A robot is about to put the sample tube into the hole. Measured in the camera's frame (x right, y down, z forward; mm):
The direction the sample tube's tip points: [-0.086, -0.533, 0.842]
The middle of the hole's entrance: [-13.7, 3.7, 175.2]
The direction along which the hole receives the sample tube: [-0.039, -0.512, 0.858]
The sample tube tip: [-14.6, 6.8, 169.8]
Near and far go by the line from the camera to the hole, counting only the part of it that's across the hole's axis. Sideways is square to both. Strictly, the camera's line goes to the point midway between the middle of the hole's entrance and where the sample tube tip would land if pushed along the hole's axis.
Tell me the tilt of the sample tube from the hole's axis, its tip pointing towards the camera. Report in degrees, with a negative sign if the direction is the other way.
1.3
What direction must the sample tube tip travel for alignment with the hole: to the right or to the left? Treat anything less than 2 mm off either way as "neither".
neither
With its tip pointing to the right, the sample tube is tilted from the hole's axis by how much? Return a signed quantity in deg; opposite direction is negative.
-2.8
